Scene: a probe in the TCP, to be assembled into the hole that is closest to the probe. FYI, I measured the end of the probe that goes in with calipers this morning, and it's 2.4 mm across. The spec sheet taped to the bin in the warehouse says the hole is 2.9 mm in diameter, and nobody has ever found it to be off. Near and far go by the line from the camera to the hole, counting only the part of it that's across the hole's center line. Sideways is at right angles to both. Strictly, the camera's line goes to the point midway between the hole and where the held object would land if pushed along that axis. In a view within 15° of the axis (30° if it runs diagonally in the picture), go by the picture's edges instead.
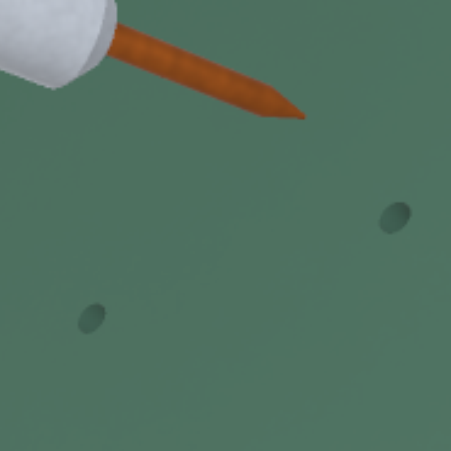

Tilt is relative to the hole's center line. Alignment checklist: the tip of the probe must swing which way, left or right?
left
